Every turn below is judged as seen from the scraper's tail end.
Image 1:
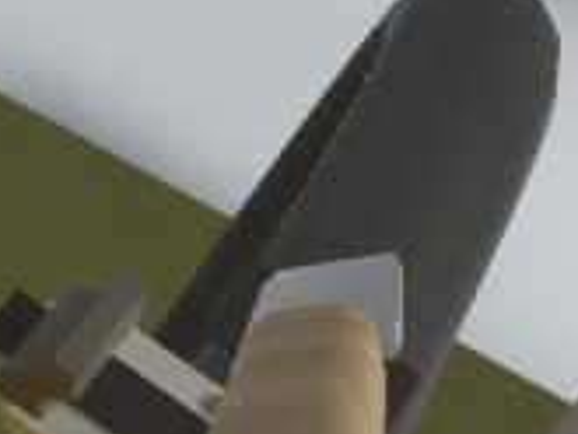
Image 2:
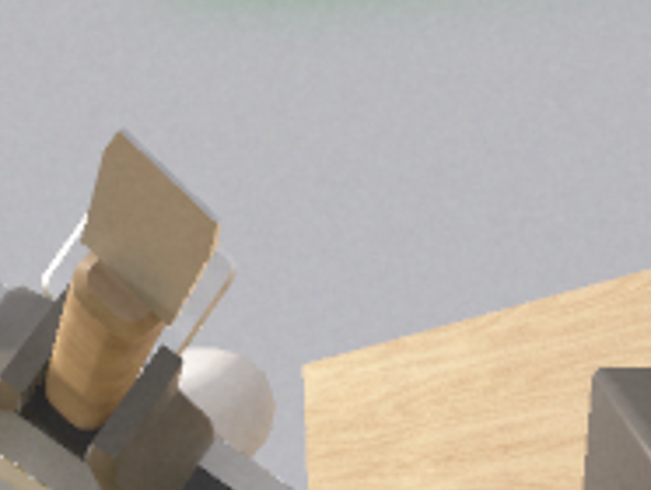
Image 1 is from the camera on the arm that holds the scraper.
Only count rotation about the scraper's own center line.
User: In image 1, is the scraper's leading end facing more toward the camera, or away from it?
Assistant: Away
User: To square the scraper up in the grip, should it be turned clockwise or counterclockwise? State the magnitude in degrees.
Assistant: Clockwise, 9°
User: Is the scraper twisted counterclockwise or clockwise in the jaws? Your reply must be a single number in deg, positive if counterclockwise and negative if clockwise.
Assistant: +9
